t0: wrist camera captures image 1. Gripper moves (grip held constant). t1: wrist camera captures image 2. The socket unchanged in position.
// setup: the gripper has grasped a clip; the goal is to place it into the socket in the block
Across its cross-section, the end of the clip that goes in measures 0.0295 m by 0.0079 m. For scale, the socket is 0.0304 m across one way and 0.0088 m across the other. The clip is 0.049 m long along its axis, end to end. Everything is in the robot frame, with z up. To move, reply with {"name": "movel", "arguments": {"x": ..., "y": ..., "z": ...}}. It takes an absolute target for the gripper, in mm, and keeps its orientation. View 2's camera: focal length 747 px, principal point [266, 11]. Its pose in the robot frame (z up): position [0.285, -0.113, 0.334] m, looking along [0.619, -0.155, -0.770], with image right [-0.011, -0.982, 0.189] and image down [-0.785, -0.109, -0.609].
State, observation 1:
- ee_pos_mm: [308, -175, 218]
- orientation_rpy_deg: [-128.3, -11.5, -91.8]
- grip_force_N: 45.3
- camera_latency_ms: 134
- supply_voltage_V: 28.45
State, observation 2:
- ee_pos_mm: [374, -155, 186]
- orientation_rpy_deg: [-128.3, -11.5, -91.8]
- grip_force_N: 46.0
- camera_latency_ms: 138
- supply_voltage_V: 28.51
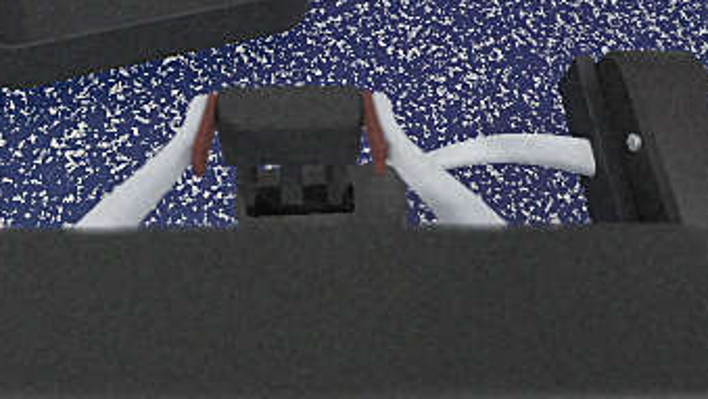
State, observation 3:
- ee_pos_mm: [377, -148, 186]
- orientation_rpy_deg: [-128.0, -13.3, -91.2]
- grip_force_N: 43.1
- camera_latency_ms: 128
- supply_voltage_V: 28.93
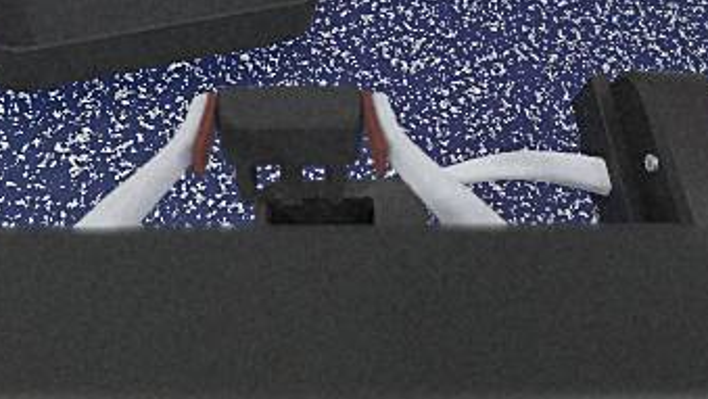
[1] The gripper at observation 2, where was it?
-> [374, -155, 186]
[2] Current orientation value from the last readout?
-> [-128.0, -13.3, -91.2]
